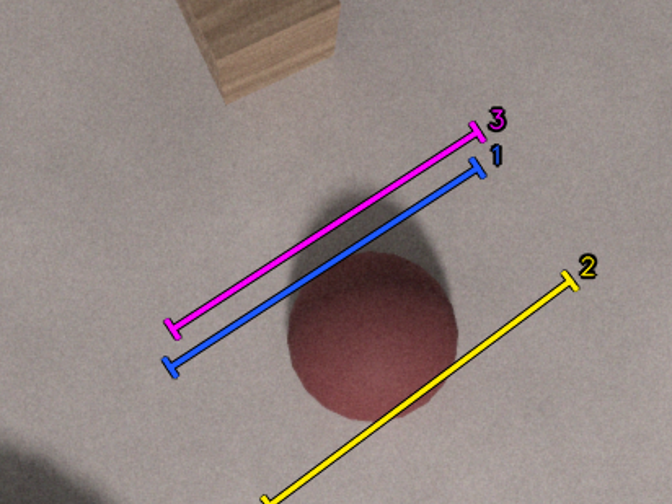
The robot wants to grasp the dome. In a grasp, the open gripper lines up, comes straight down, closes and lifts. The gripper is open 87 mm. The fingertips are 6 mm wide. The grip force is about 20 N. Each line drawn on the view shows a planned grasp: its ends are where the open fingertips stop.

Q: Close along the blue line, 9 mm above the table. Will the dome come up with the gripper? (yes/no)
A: no
